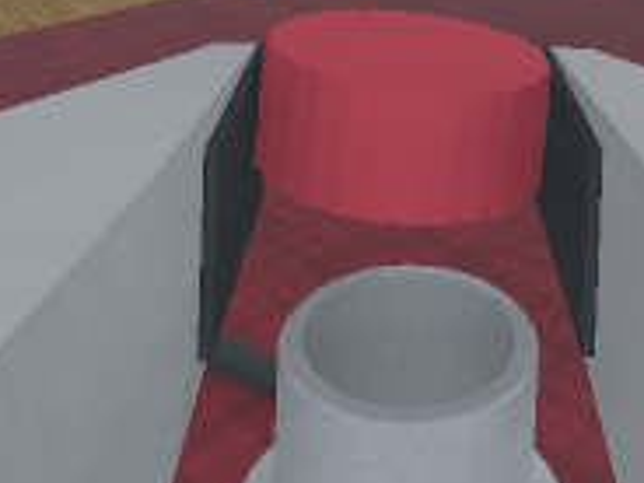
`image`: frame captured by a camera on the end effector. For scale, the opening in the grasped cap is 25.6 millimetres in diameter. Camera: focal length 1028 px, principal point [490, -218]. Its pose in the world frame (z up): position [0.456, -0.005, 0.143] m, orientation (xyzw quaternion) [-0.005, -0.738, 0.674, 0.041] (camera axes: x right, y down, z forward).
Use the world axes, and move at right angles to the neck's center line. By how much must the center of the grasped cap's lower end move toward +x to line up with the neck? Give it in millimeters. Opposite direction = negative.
-2
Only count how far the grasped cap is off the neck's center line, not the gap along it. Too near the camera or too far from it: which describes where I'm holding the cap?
Too far from it.
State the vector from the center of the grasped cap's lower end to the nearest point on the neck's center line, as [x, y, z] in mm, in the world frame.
[-2.0, 8.7, 0.0]
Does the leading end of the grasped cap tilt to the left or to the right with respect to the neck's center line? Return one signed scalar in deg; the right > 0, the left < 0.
-4
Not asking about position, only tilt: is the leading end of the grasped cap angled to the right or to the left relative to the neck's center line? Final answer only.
left
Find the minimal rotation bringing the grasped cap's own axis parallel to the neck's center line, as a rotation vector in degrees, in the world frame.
[-4, 4, 0]
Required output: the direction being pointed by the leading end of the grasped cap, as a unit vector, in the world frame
[0.07, 0.08, -0.99]
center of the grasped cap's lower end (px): [397, 161]
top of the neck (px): [410, 334]
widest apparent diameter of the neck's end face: 250 px
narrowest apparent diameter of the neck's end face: 156 px
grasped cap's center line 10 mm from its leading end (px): [409, 65]
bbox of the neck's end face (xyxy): [284, 265, 533, 421]
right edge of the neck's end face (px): [533, 335]
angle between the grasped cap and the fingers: 90 deg
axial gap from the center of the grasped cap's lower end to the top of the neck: 13 mm
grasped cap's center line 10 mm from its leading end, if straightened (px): [402, 67]
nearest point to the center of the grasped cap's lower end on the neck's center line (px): [416, 204]
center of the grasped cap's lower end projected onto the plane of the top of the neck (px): [392, 281]
